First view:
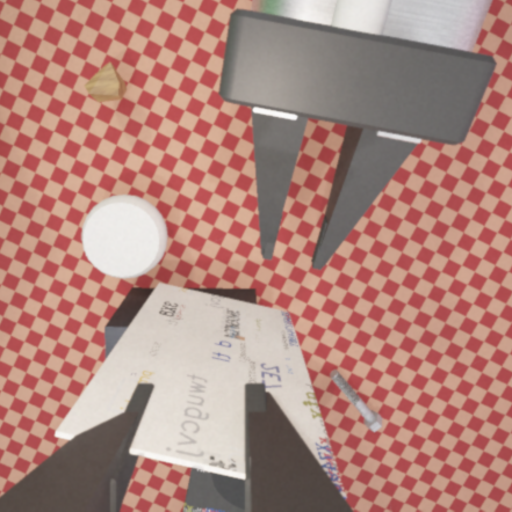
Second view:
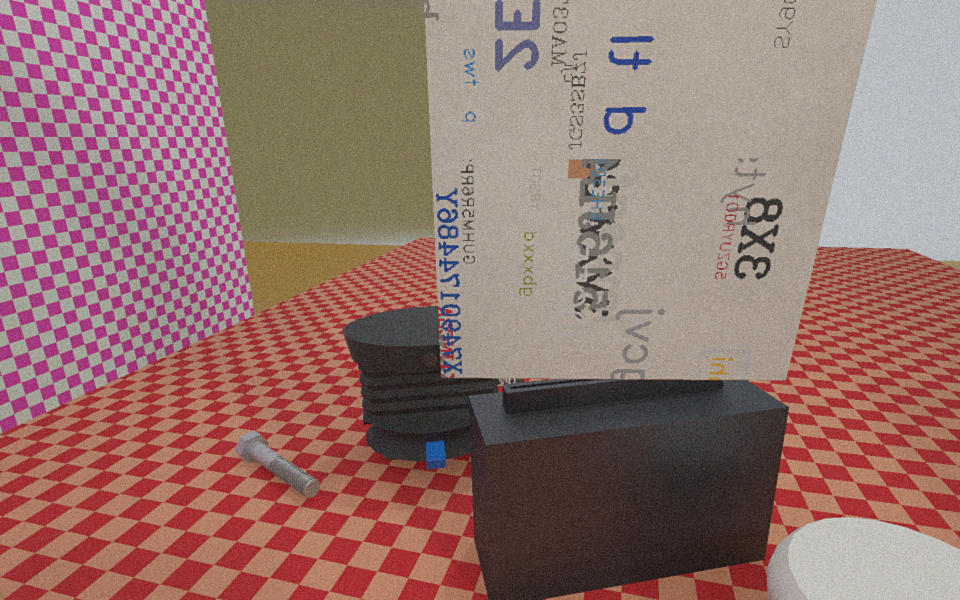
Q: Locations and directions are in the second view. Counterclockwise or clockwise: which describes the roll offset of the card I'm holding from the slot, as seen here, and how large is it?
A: Clockwise, 12°.
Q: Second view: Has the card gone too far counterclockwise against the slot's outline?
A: No
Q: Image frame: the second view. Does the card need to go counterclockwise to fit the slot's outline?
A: Yes
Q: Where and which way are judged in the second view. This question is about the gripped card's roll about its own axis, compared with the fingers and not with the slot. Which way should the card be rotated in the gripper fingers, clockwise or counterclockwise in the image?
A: Counterclockwise
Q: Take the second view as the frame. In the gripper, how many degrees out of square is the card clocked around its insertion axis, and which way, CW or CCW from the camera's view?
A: 13° CW
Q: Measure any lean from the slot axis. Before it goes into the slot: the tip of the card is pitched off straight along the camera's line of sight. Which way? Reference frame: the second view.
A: Away from the lens
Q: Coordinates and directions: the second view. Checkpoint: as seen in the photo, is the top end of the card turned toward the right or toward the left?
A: right
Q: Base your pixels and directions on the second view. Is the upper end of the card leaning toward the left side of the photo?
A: No
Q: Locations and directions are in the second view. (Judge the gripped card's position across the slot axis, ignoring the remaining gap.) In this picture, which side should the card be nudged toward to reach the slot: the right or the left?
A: It should be nudged toward the right.
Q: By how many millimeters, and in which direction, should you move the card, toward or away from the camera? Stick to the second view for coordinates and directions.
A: 47 mm away from the camera
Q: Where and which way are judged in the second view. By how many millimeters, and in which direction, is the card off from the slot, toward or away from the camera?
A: 47 mm toward the camera
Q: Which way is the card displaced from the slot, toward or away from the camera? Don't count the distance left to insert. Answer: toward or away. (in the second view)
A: toward
